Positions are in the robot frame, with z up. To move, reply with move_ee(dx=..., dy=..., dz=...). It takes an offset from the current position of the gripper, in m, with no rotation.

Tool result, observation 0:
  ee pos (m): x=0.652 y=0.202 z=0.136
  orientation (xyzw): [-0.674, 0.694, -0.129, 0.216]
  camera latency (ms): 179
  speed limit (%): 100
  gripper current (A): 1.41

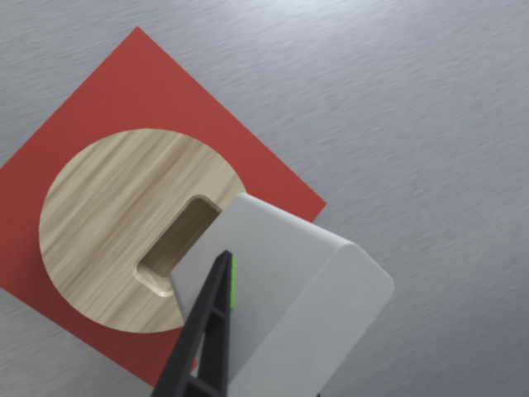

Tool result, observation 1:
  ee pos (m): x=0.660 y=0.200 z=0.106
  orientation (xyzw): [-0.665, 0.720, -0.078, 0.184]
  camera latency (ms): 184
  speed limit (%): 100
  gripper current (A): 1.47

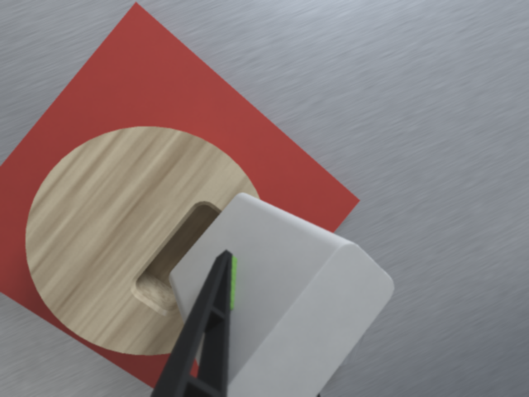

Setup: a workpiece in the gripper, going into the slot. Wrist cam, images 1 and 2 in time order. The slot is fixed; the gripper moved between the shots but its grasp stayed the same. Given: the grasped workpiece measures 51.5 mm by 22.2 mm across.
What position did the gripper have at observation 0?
x=0.652 y=0.202 z=0.136
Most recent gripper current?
1.47 A
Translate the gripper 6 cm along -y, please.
move_ee(dx=0.000, dy=-0.060, dz=0.000)
